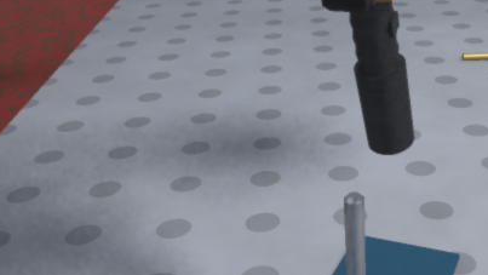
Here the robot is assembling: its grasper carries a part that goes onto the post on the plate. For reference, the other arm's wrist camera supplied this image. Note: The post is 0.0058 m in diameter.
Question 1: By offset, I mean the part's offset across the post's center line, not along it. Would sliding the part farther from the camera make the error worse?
No

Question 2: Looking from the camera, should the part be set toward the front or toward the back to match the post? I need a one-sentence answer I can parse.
It should be set toward the back.

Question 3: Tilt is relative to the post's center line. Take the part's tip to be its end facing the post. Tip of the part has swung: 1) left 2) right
2

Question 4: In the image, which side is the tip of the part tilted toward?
Right

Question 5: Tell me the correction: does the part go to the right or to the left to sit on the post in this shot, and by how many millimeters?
To the left, 10 millimeters

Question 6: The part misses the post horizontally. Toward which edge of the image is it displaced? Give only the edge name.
right

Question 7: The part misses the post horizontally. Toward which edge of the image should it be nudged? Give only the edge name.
left

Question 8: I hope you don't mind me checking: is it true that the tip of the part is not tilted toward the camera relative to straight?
Yes

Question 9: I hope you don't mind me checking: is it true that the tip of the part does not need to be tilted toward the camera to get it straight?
No
